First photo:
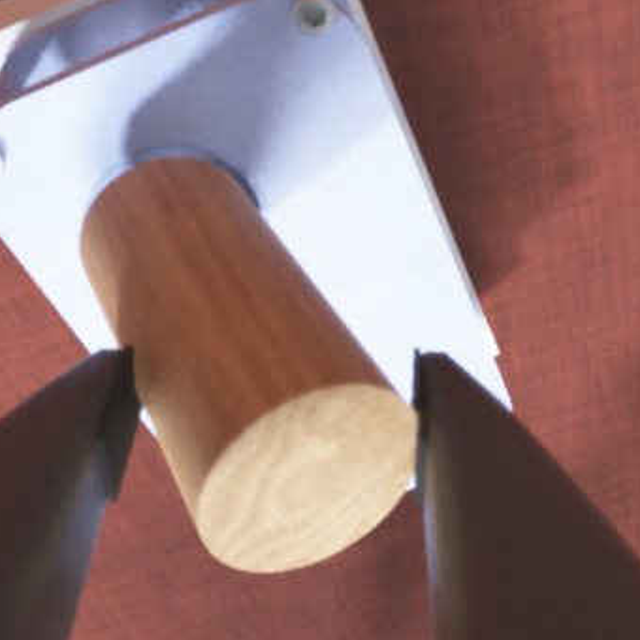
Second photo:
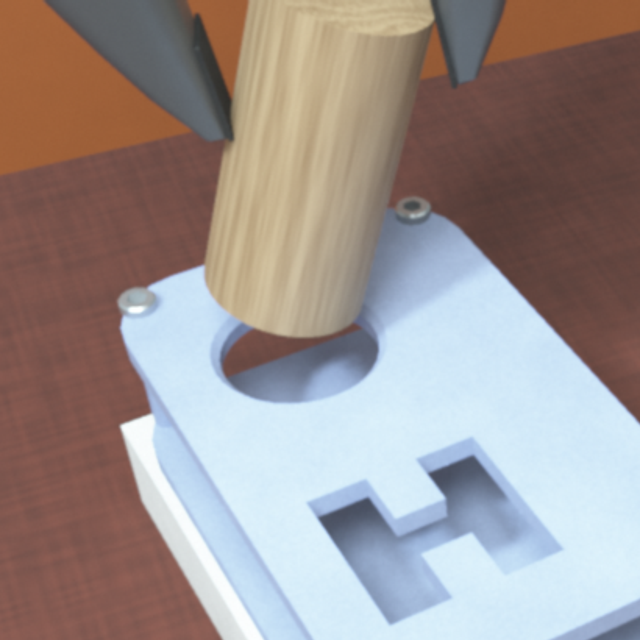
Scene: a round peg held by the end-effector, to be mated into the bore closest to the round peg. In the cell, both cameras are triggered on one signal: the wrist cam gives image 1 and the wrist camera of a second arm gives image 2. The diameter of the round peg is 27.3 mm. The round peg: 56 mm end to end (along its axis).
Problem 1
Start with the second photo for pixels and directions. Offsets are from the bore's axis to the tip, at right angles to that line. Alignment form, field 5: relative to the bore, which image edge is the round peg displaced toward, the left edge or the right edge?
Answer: Left edge
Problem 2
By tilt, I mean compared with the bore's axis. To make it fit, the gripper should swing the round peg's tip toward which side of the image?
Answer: Right
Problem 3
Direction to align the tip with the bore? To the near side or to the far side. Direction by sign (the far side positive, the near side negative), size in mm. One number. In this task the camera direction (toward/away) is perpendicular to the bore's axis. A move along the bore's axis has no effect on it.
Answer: -4.4
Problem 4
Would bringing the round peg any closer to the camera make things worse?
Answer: No
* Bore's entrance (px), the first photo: [178, 227]
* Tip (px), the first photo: [168, 236]
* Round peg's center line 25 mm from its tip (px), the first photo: [222, 327]
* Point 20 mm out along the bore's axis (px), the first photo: [178, 298]
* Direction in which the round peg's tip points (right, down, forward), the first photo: [-0.45, -0.52, 0.72]
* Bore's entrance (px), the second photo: [298, 345]
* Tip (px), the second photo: [284, 286]
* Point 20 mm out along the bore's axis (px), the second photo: [283, 251]
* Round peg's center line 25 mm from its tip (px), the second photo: [310, 163]
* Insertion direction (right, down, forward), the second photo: [0.00, 0.68, 0.74]
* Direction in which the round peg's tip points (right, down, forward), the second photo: [-0.30, 0.68, 0.67]
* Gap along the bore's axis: 9.7 mm
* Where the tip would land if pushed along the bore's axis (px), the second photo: [291, 330]
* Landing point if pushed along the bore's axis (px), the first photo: [168, 205]
